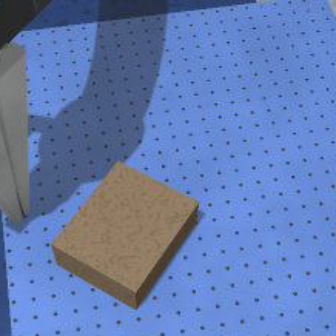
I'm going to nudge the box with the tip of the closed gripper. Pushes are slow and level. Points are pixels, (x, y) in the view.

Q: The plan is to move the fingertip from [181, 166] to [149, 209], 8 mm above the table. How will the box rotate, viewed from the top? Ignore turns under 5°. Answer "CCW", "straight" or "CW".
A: straight
